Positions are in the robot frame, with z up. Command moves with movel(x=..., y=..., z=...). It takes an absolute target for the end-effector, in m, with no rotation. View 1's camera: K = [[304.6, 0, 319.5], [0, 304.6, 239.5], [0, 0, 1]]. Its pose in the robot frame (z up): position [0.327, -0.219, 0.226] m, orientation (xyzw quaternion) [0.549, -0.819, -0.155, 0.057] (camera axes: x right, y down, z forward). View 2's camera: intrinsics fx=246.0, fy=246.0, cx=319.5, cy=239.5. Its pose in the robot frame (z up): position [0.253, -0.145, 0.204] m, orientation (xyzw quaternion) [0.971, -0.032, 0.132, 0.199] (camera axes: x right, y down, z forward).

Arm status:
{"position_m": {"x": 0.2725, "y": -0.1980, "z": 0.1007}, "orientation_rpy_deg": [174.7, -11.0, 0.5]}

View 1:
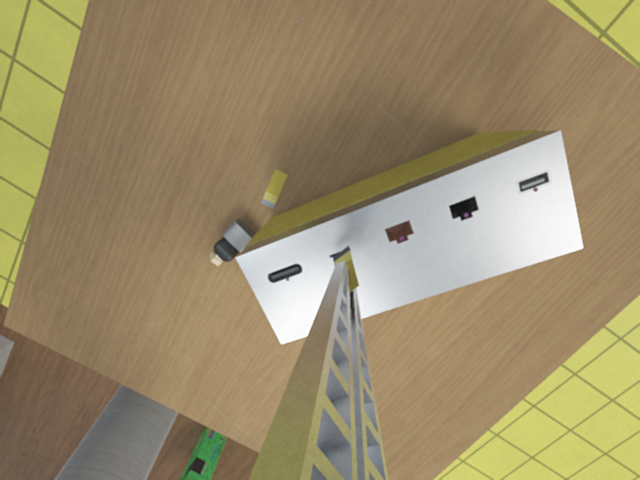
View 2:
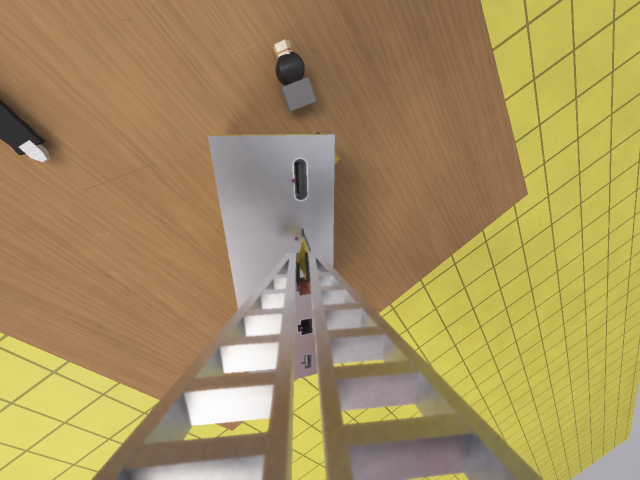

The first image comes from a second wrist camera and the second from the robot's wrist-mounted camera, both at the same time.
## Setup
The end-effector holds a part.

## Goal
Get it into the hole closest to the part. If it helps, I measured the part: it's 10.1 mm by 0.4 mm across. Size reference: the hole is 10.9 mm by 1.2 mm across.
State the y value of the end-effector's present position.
-0.1980 m
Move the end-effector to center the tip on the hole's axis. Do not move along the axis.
movel(x=0.2708, y=-0.1968, z=0.1007)
